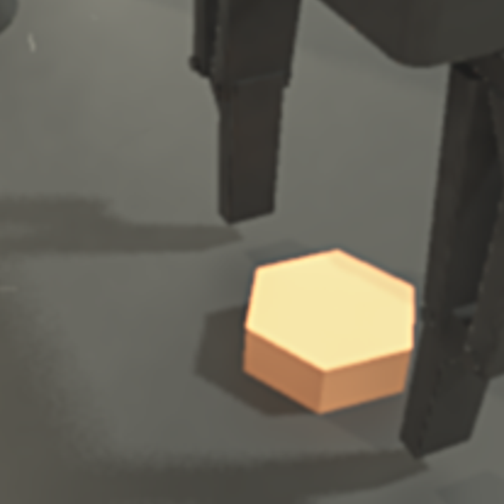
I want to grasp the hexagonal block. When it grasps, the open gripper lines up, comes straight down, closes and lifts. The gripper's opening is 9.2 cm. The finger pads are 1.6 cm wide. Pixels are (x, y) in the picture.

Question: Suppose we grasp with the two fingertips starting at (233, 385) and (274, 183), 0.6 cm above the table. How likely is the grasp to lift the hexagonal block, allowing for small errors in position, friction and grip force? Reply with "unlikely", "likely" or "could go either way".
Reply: unlikely
